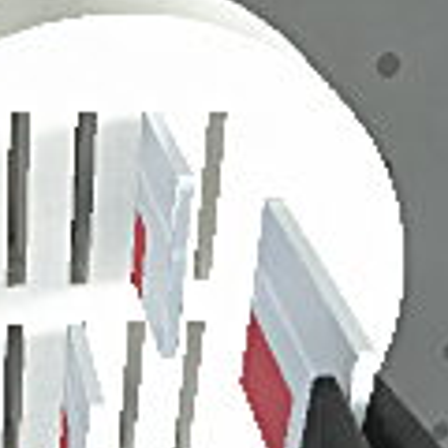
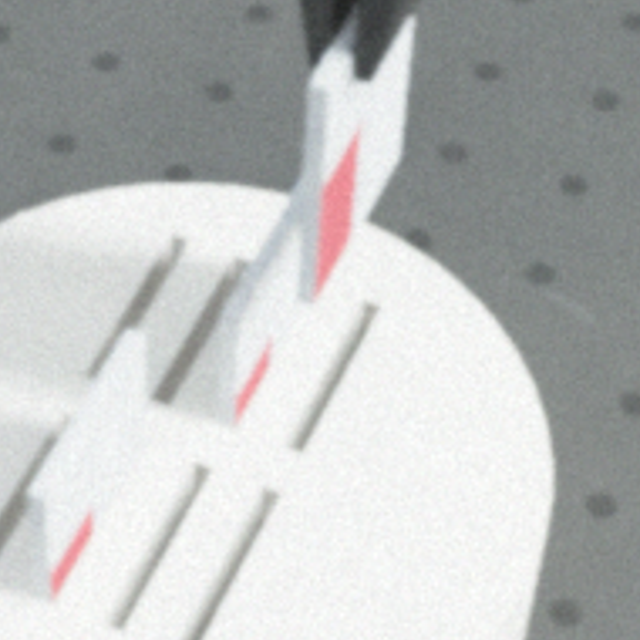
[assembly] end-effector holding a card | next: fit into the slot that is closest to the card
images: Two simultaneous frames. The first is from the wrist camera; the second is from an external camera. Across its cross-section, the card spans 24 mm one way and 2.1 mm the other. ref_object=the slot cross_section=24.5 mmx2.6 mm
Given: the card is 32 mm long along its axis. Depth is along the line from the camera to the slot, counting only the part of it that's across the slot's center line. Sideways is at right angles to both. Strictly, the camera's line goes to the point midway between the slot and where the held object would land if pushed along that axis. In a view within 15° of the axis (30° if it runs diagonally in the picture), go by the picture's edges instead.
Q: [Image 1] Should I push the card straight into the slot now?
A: Yes. It's lined up and straight, so push it straight in.
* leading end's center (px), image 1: x=259, y=292
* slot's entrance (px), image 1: x=209, y=199
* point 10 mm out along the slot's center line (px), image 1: x=228, y=234
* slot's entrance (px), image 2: x=334, y=374
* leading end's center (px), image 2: x=348, y=228
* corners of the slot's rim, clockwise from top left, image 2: x=363, y=297, x=383, y=304, x=303, y=455, x=282, y=447
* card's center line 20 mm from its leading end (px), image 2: x=359, y=95
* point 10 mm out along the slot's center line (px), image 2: x=339, y=318
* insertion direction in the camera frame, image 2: [0.01, 0.60, 0.80]
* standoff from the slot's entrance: 25 mm
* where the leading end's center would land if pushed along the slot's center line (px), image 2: x=335, y=373
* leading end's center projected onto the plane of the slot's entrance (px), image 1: x=210, y=197
